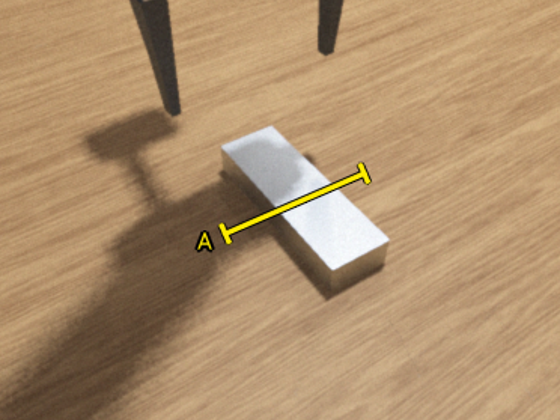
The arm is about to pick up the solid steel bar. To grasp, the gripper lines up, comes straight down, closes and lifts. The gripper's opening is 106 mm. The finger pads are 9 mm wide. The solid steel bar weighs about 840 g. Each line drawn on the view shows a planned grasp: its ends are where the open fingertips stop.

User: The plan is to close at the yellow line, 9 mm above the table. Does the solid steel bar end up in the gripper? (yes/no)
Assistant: yes
